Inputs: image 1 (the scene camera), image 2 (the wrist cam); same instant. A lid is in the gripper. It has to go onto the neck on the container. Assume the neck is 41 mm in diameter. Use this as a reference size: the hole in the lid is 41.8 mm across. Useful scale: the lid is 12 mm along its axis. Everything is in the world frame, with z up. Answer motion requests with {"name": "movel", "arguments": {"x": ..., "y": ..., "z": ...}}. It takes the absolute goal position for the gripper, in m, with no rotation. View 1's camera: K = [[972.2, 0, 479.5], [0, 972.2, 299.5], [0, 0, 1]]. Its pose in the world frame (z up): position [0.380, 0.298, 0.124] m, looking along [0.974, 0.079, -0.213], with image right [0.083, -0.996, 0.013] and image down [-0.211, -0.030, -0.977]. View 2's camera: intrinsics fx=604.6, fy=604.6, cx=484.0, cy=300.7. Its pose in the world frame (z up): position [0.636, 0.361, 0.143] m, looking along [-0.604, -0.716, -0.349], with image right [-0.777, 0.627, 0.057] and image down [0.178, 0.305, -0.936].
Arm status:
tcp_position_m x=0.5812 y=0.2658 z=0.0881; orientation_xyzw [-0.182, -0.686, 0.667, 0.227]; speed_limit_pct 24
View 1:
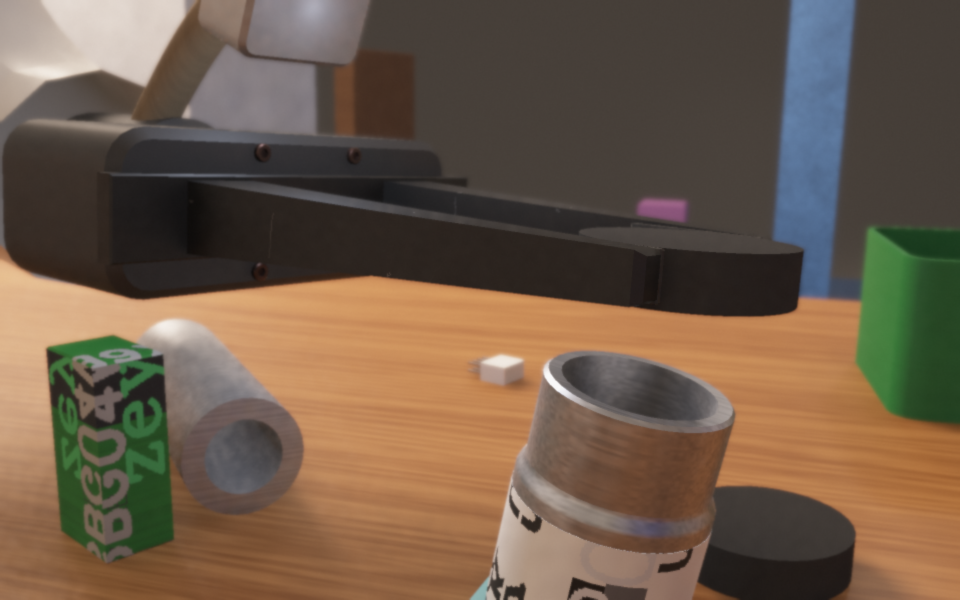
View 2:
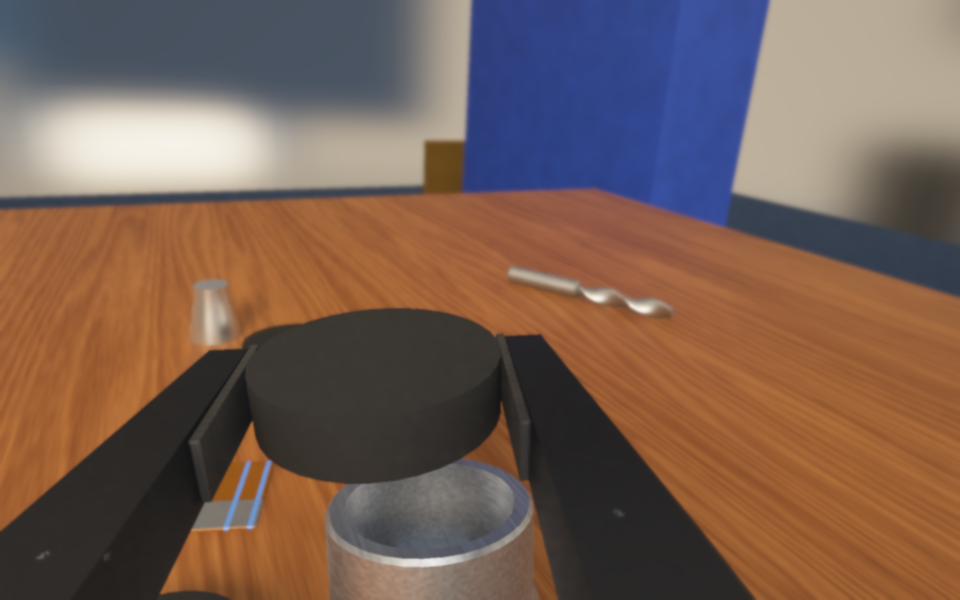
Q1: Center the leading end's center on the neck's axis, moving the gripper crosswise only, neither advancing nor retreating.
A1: {"name": "movel", "arguments": {"x": 0.5742, "y": 0.2712, "z": 0.0887}}
